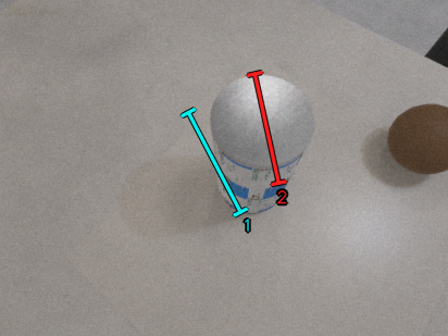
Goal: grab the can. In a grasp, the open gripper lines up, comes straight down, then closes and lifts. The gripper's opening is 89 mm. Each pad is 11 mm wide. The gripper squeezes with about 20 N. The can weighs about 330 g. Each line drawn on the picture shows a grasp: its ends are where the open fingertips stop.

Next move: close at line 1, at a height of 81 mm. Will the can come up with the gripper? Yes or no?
No
